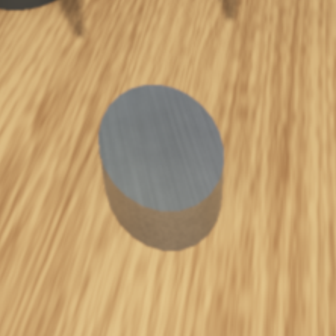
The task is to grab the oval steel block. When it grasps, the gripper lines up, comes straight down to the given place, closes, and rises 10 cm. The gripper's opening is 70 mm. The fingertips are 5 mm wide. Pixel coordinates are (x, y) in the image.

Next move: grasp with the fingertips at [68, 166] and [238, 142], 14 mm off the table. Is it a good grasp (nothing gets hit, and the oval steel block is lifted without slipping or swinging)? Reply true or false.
true
